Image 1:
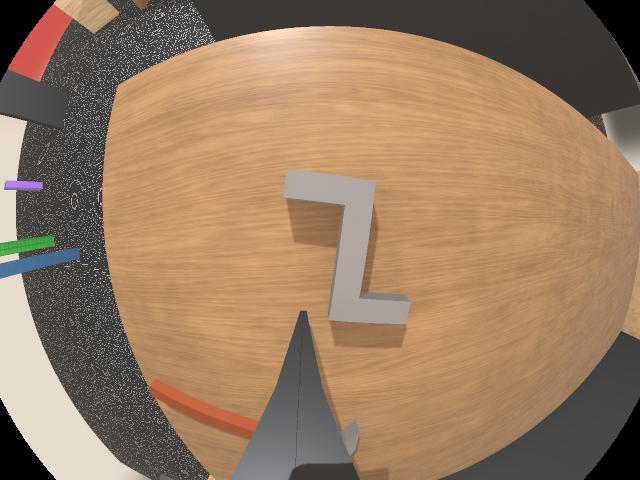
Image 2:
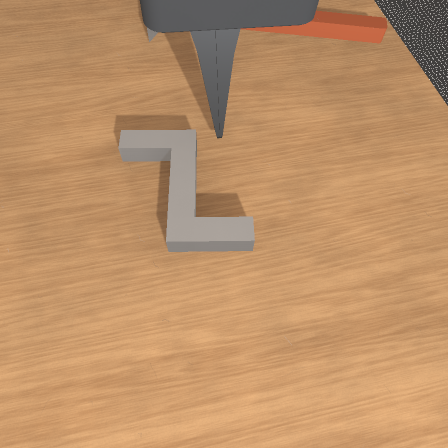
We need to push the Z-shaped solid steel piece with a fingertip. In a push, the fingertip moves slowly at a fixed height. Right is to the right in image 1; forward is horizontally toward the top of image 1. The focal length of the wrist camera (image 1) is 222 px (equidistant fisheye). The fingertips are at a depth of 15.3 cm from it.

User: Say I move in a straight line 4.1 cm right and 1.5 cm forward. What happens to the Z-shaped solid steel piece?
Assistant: It slides, and turns counterclockwise by about 20° (seen from above).

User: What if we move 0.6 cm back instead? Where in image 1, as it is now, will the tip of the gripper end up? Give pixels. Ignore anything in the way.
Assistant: (304, 321)

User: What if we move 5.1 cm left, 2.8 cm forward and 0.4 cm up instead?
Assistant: (230, 278)
